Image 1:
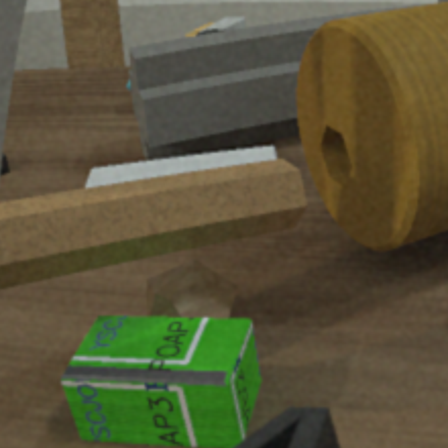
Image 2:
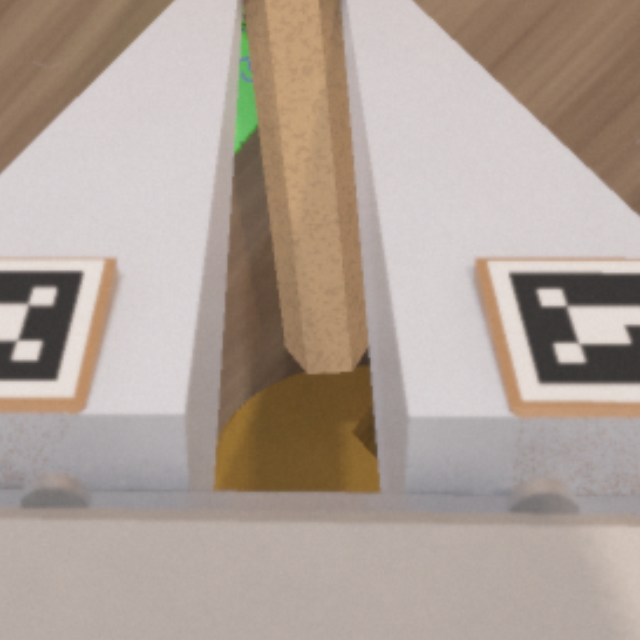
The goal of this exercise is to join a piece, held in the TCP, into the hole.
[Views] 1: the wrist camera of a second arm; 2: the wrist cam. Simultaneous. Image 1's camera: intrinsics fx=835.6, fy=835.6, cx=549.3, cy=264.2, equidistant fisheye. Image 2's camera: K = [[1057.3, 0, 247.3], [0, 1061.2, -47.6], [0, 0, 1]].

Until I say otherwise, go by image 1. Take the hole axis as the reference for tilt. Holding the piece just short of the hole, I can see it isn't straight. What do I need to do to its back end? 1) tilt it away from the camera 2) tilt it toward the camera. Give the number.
1

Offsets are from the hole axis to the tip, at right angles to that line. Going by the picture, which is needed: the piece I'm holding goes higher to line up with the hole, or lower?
higher

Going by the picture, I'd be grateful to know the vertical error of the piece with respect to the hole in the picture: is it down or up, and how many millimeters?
Down, 5.6 mm

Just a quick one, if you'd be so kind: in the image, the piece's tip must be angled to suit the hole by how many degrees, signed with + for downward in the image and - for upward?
-6°

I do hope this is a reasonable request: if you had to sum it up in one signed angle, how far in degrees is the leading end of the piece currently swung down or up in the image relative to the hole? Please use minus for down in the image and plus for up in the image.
-6°

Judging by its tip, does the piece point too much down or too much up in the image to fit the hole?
down

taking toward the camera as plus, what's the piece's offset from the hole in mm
+11.9 mm

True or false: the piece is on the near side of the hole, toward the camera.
True

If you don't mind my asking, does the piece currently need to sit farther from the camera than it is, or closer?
farther
